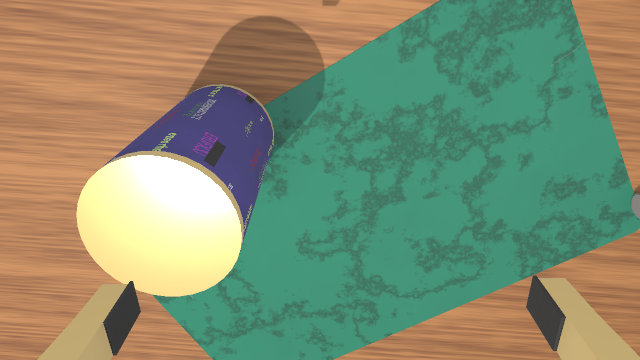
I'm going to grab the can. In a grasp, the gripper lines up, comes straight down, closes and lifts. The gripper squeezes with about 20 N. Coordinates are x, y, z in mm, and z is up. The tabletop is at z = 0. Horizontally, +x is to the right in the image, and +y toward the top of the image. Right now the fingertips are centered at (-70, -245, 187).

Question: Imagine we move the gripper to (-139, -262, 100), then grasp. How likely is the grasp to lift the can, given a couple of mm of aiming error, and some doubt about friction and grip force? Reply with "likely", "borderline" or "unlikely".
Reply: likely

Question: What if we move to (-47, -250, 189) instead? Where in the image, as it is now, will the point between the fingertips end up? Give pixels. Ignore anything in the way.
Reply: (426, 318)

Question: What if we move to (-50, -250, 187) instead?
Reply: (411, 312)

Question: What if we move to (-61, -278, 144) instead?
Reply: (353, 290)

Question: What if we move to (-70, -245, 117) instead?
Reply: (329, 177)
